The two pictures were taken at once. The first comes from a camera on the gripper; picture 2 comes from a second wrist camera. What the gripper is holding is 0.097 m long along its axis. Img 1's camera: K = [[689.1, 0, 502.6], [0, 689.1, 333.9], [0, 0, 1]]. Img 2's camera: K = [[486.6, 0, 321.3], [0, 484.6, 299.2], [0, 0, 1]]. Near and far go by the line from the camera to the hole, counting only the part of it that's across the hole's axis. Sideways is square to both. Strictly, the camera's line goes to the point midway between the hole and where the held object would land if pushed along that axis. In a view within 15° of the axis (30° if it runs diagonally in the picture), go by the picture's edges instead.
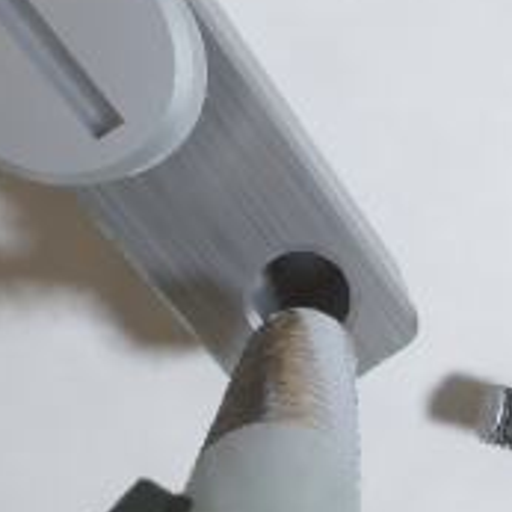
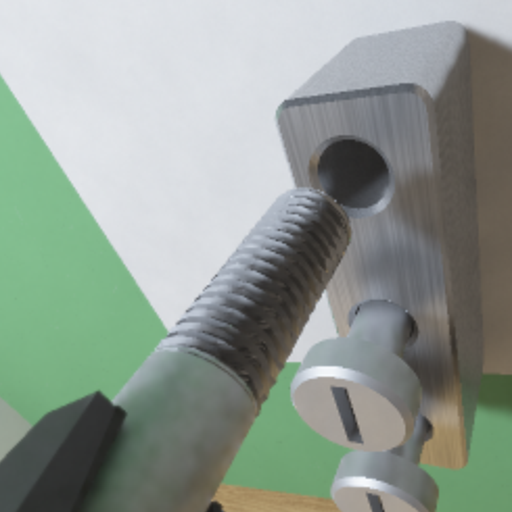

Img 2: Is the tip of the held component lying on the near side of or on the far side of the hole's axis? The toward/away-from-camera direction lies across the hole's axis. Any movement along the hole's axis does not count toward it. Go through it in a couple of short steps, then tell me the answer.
Img 2: tip at (312, 224), hole at (350, 179)
Img 1: tip at (301, 357), hole at (302, 299)
Let g be the gap along the axis, d the offset away from img 2's camera, and s the offset to the right in img 2
s ≈ -1.7 mm
In img 2 it looks 13.2 mm out along the axis: 0.54 g + 0.84 d + 0.01 s = 13.2
In img 1 it looks 10.4 mm out along the axis: 0.25 g - 0.96 d + 0.1 s = 10.4
Solving: g = 29.6 mm, d = -3.3 mm
So: near side
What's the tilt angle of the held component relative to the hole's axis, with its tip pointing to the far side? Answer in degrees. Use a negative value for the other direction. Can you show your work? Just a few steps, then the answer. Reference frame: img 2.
If it were straight, the held component would be seen about 40° from end-on
It's seen about 39° from end-on
Its rear end leans 40 - 39 = 1° to the near side, so its tip points to the far side
So: 1
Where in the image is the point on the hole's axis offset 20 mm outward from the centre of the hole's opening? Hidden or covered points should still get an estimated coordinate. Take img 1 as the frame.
(297, 324)
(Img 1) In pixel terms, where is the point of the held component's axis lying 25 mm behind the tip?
(291, 412)
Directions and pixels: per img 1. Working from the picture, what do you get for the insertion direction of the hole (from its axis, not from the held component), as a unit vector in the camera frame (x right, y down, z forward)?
[-0.22, -0.29, 0.93]
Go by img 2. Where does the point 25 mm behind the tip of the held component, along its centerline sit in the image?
(266, 292)
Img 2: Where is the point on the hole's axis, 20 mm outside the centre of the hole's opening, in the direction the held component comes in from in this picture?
(325, 216)
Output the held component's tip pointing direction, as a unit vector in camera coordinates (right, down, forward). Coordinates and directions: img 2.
[0.34, -0.64, 0.69]
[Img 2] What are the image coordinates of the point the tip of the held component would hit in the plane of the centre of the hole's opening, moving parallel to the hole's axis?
(351, 166)
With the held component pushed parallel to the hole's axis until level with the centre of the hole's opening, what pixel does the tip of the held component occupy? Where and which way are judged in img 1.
(309, 315)
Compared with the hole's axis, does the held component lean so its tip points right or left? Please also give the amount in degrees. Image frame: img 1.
0°
